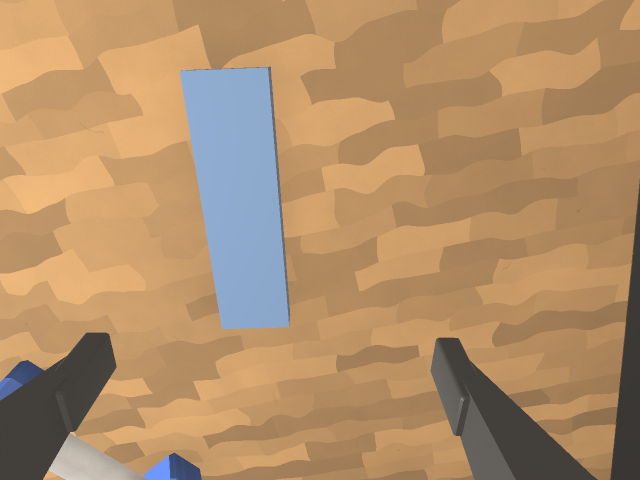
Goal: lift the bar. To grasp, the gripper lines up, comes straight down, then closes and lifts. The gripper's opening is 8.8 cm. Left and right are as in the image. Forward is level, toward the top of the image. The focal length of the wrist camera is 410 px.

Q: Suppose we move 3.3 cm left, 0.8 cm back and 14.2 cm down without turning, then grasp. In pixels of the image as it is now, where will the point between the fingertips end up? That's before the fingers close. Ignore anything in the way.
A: (242, 206)

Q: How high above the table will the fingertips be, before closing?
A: 0.2 cm

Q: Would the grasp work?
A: Yes

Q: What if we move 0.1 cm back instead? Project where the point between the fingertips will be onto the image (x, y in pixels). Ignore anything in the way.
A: (274, 354)

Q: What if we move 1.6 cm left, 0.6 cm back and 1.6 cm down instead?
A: (230, 333)

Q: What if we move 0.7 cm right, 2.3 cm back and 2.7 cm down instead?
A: (304, 354)

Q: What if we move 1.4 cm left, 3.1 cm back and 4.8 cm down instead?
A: (255, 335)

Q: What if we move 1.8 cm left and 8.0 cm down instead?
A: (250, 236)

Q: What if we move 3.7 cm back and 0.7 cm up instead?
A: (277, 468)

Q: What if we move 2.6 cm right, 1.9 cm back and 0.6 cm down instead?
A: (362, 388)

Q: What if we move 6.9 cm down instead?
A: (289, 246)
